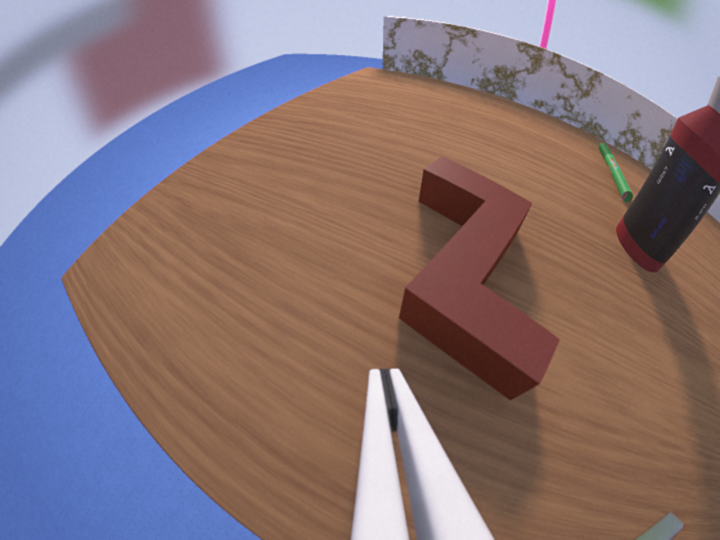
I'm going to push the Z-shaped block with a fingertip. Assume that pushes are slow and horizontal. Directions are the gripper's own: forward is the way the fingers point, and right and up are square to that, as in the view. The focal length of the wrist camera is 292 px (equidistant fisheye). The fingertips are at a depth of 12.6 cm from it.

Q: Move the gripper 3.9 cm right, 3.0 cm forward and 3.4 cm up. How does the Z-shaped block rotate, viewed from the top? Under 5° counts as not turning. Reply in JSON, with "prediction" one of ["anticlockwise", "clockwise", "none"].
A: {"prediction": "none"}

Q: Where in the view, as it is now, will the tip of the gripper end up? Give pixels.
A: (451, 292)

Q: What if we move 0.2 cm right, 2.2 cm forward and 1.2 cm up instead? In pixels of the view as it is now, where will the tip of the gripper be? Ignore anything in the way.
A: (385, 339)

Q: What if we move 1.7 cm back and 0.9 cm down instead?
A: (387, 414)
